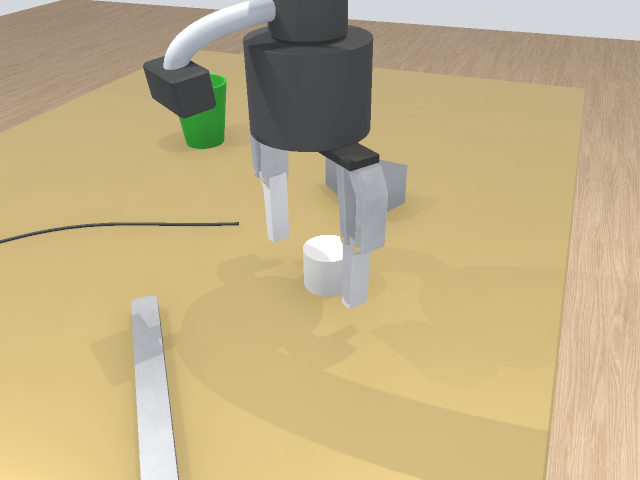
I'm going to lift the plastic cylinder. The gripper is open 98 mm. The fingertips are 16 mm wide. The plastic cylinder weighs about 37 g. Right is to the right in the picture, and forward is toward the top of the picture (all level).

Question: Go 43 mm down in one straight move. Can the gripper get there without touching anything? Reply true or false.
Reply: false
